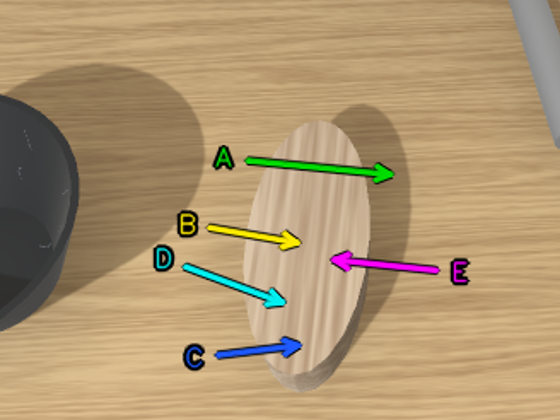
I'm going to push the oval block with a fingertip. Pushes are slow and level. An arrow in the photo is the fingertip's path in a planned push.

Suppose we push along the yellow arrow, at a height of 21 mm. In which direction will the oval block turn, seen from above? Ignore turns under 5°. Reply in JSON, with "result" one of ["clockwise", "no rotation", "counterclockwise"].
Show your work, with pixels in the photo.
The push goes from [209, 227] to [296, 242].
In the photo, it goes mostly right.
The center of mass is at [310, 250]. Projected to the push's height, it's at [309, 244].
The push's line passes through the center of mass.
Pushing right, through the center of mass, slides it with almost no turn.
Answer: {"result": "no rotation"}
